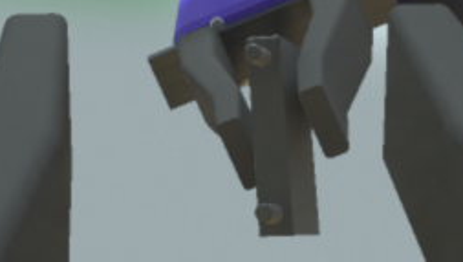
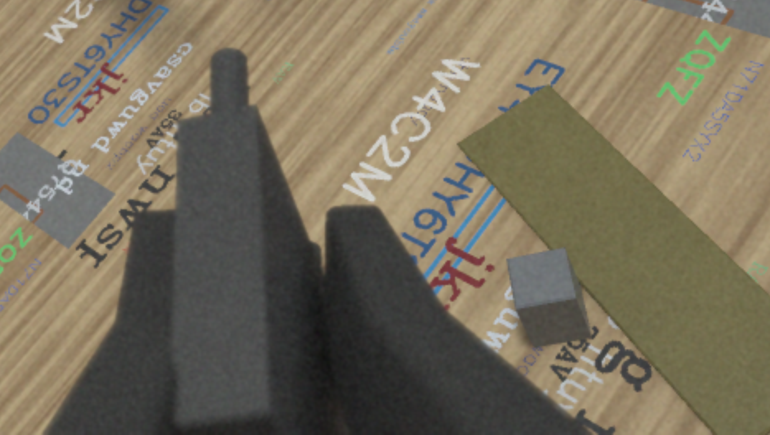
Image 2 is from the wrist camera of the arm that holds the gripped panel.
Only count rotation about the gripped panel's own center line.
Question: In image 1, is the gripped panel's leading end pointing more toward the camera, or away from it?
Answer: Toward
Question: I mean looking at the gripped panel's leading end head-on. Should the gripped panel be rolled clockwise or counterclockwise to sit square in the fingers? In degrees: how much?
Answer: 18° counterclockwise
